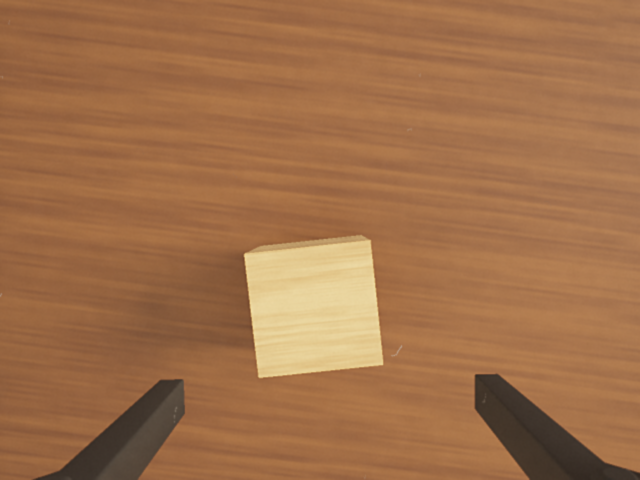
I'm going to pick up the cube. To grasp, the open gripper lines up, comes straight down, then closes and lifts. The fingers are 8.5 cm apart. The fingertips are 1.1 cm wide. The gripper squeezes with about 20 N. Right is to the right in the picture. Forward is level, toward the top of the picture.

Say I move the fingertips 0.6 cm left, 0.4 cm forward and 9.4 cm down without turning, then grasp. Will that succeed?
Yes

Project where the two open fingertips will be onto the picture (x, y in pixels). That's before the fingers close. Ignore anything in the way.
(226, 318) and (402, 314)

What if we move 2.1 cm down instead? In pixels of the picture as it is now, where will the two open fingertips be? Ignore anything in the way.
(202, 374) and (455, 369)

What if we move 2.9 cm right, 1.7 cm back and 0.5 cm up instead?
(282, 460) and (581, 455)
